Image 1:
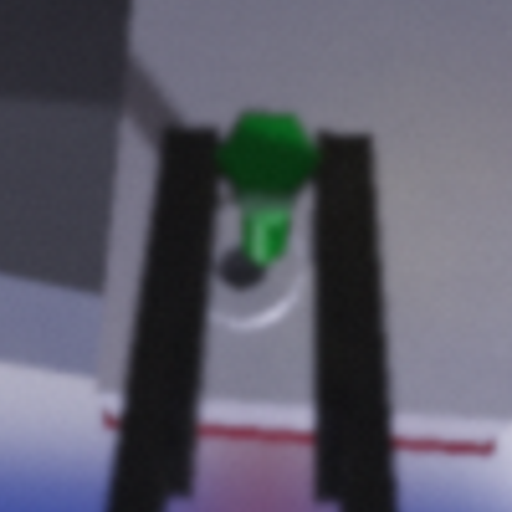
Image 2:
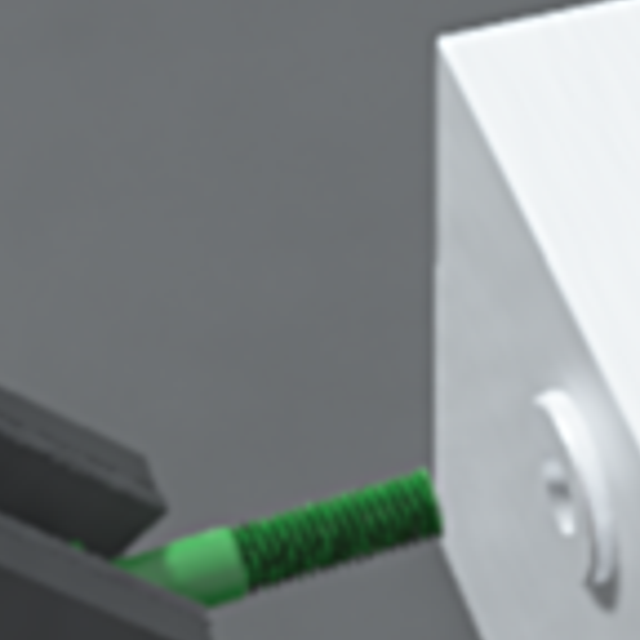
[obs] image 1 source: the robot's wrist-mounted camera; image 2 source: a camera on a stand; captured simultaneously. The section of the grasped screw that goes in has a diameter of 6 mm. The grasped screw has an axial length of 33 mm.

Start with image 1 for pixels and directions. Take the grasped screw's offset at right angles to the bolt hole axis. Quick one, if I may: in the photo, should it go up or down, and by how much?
Down, 0.9 mm
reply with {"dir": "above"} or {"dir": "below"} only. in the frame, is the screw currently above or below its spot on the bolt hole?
{"dir": "above"}
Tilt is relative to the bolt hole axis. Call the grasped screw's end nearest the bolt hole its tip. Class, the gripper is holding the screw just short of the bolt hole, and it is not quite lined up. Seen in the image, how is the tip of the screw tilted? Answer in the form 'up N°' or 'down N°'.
down 3.0°
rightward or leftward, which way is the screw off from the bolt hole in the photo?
rightward
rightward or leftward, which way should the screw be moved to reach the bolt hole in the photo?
leftward
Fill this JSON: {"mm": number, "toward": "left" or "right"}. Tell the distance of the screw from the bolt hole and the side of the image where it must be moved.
{"mm": 3.0, "toward": "left"}
